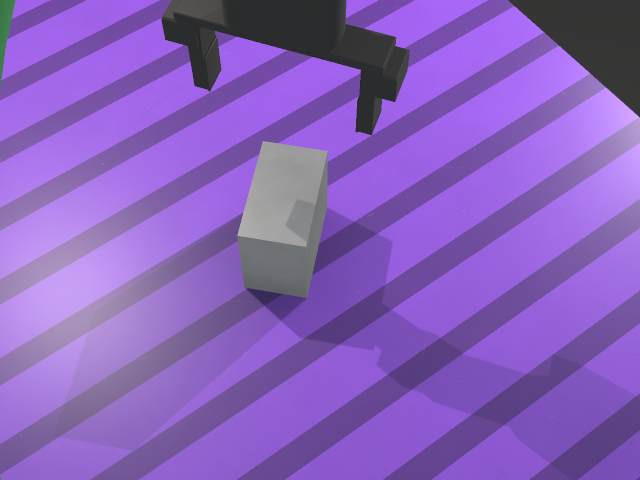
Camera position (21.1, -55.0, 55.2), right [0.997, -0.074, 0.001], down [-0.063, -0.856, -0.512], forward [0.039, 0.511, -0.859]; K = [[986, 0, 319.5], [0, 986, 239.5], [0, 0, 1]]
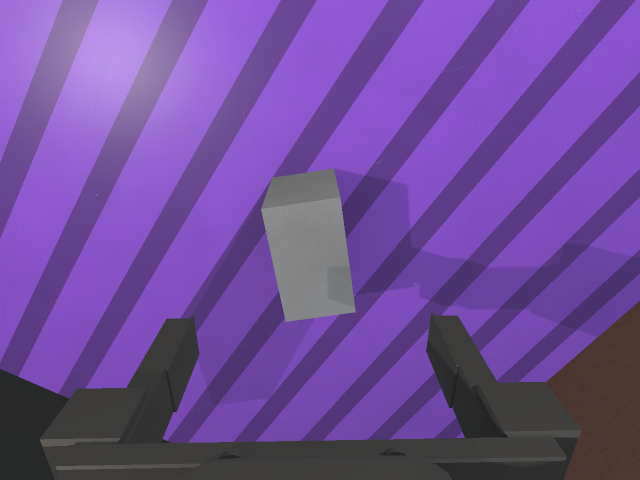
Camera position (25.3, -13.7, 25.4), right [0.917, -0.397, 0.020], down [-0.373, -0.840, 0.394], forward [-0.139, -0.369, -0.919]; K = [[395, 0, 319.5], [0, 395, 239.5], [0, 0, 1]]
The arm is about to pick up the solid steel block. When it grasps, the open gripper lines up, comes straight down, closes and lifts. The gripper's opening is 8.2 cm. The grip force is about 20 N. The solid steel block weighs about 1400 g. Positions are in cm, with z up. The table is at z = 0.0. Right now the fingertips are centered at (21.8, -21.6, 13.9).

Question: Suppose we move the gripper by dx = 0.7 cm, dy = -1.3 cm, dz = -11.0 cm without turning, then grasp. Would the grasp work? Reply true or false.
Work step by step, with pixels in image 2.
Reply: Open fingertips: (264, 237) and (396, 236)
Their height above the table: 2.9 cm
Way in: clear.
The fingers overlap it by 3.5 cm from their tips.
Width at the pads: 4.1 cm
Once gripped, the pads press on it head-on.
Weight: about 1400 g
Center of mass: (311, 240), 0.1 cm horizontally from the middle of where it's gripped
The pads can hold that.
Answer: true
